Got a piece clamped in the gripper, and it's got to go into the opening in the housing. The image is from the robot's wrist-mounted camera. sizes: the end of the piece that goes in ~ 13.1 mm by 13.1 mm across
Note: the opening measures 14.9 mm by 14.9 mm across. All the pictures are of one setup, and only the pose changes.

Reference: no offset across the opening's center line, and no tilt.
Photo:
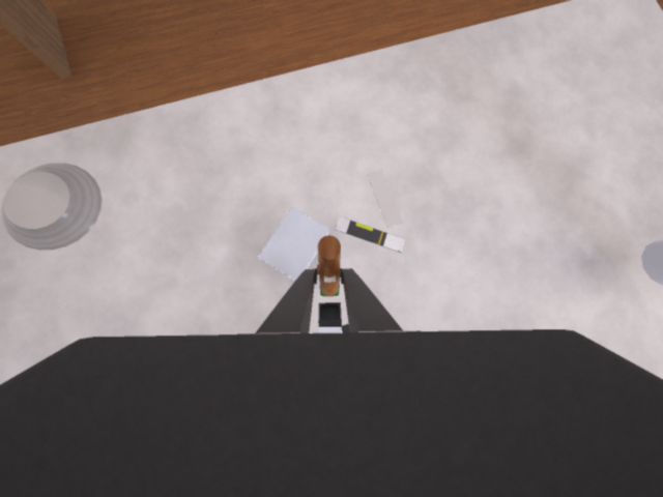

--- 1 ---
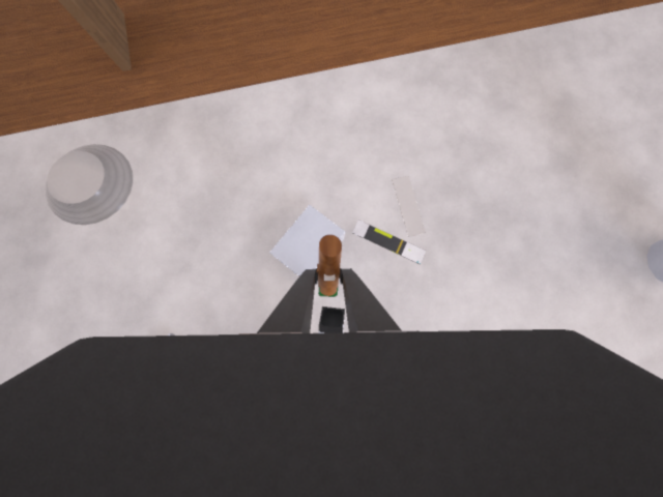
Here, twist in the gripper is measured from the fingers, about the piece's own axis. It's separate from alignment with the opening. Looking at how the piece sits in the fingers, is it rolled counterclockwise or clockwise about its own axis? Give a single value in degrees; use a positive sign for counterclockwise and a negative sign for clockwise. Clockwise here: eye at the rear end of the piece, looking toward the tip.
0
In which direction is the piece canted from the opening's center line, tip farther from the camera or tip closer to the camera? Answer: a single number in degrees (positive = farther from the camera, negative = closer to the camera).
-2
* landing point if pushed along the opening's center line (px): (327, 308)
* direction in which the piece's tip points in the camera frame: [-0.05, 0.76, 0.65]
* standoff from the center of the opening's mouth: 22.9 mm

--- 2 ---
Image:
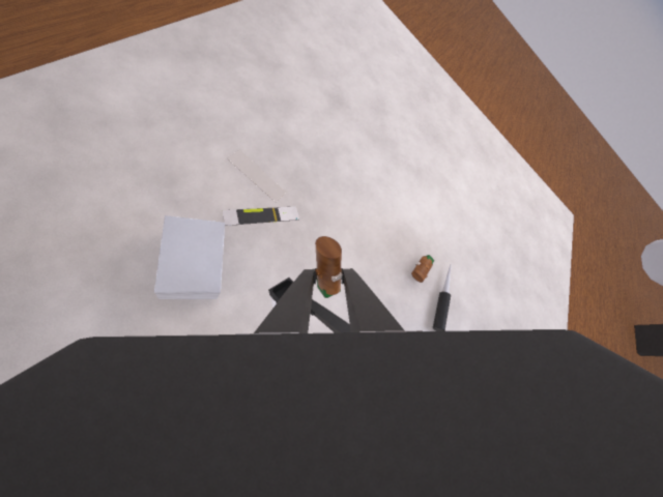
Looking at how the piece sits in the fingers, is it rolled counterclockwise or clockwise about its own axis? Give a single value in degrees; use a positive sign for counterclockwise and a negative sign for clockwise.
30
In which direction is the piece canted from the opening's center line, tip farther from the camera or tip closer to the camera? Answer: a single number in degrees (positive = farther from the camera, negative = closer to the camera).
0
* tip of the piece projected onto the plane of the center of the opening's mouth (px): (328, 289)
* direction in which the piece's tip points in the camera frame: [0.00, 0.72, 0.69]
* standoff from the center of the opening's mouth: 0.2 mm

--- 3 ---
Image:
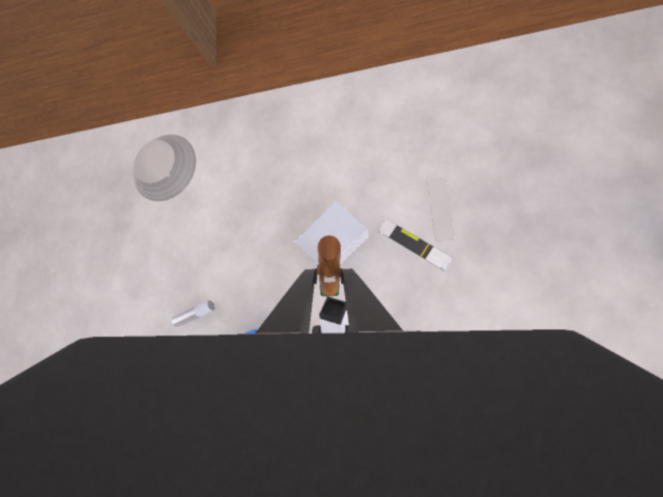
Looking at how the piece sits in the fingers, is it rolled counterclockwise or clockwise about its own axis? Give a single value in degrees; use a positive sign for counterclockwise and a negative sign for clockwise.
0
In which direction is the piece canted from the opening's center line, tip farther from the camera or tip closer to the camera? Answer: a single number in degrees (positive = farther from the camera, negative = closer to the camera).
0
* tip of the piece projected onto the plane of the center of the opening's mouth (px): (331, 312)
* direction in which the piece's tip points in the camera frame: [0.00, 0.72, 0.69]
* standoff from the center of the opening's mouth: 30.2 mm

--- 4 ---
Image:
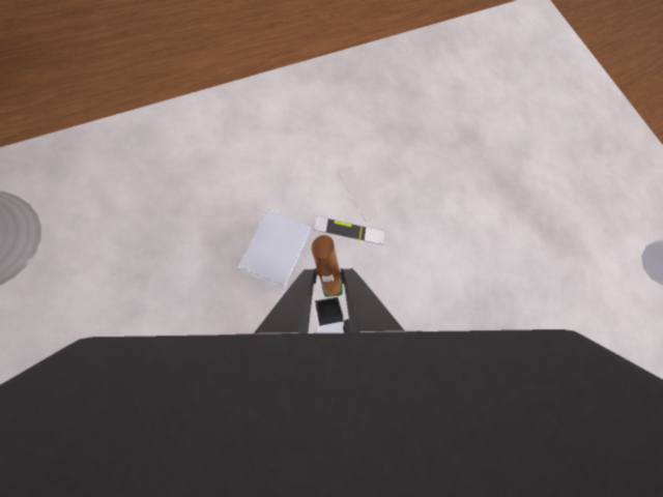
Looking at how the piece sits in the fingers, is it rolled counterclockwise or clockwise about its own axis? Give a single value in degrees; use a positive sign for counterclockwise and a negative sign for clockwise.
0
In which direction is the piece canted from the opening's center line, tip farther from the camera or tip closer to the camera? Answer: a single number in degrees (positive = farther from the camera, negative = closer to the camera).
1
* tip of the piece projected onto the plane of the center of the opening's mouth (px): (333, 304)
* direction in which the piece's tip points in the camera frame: [0.16, 0.73, 0.66]
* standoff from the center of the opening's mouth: 17.1 mm

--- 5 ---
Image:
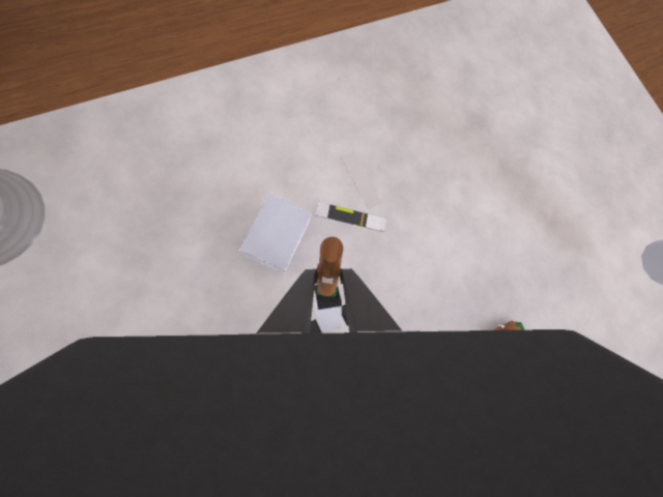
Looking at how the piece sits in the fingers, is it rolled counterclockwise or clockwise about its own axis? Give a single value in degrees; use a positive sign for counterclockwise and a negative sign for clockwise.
-7
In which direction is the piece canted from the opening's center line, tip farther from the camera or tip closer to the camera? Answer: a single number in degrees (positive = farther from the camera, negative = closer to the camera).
3
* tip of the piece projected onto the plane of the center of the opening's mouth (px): (327, 297)
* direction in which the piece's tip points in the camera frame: [-0.08, 0.68, 0.73]
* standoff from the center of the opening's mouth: 10.7 mm
